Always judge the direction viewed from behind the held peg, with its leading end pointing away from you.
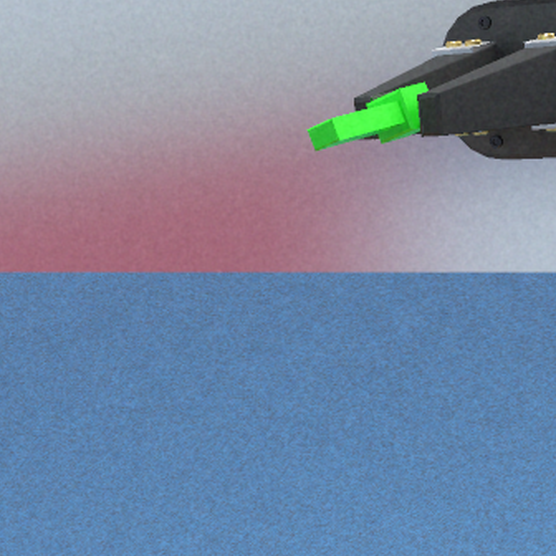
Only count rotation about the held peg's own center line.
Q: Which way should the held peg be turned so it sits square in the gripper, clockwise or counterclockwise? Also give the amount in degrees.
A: Counterclockwise, 18 degrees
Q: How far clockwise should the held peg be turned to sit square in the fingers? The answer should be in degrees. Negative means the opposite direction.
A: -18
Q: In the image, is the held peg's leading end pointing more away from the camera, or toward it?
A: Toward
